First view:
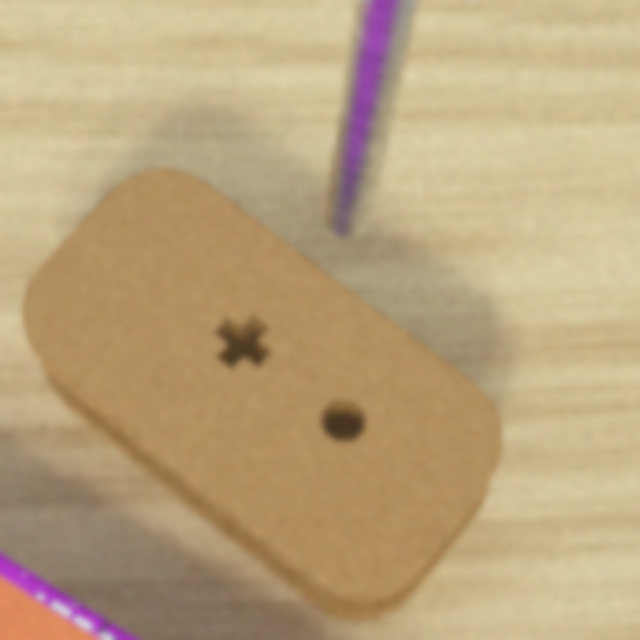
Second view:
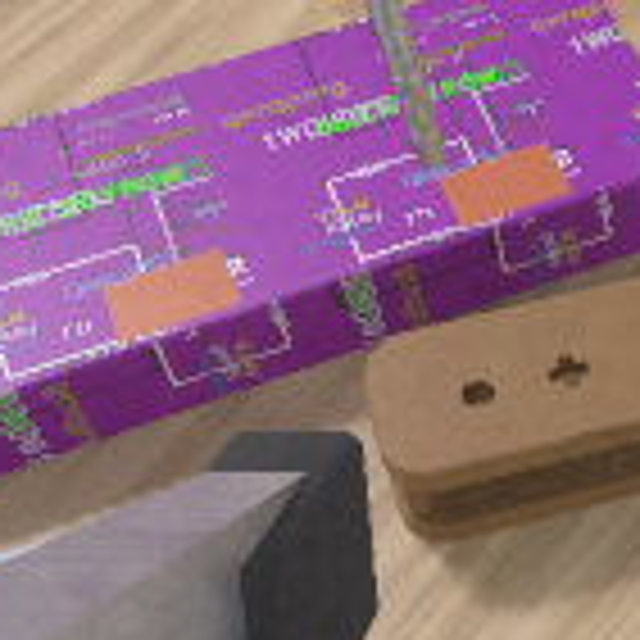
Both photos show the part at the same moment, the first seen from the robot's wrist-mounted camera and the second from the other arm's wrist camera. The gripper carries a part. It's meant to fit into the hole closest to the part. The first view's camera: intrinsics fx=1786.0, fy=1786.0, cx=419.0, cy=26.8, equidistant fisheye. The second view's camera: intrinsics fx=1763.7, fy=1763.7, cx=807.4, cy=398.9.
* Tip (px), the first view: (348, 216)
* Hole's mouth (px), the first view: (343, 419)
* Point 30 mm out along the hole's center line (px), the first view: (345, 333)
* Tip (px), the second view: (431, 156)
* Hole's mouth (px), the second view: (478, 393)
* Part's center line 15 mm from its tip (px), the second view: (406, 74)
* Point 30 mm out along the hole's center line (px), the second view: (446, 266)
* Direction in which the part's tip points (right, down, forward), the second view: [0.03, 0.55, 0.83]
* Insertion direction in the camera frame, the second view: [0.00, 0.59, 0.81]
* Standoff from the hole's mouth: 53.4 mm
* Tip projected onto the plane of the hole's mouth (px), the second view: (490, 400)
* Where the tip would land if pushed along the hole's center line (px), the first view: (343, 398)
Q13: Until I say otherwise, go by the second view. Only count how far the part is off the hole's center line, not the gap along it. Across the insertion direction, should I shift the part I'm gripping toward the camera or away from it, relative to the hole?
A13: I should shift it away from the camera.
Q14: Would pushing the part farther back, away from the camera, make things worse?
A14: No
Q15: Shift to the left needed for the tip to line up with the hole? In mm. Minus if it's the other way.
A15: 1.5
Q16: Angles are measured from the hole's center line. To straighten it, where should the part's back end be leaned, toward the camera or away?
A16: It should be leaned away from the camera.
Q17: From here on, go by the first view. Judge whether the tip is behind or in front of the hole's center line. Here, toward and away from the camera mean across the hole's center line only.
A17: Behind
